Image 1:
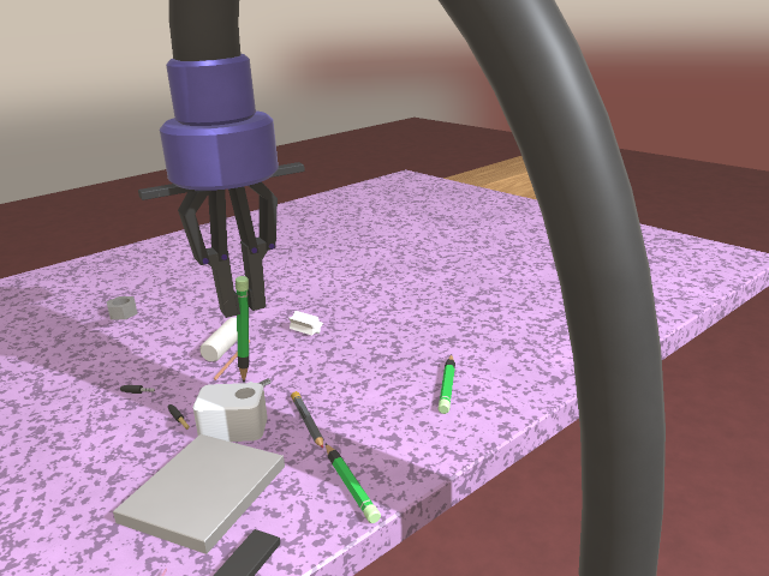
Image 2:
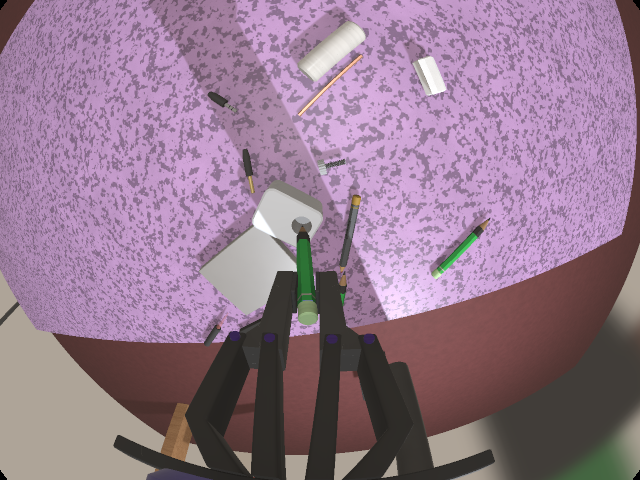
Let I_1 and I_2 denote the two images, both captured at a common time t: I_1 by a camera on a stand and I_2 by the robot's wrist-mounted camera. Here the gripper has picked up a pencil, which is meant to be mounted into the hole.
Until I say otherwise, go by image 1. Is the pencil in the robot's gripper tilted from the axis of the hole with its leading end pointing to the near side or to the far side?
far side
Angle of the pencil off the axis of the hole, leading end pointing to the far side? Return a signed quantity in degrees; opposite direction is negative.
3
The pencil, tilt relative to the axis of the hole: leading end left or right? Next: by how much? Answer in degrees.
left, 6°
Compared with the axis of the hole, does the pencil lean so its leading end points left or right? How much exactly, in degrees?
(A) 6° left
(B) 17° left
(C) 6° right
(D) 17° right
A
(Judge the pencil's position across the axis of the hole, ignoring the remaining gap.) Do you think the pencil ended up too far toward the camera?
No
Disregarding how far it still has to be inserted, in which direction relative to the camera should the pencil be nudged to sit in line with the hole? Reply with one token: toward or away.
toward
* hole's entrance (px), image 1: [245, 393]
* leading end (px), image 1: [243, 383]
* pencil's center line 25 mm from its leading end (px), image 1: [243, 358]
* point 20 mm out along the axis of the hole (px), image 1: [242, 373]
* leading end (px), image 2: [302, 225]
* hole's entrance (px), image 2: [301, 225]
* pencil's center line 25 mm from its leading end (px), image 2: [303, 241]
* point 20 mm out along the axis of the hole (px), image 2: [300, 235]
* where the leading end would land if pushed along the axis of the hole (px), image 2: [302, 222]
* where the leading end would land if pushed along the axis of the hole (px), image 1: [245, 391]
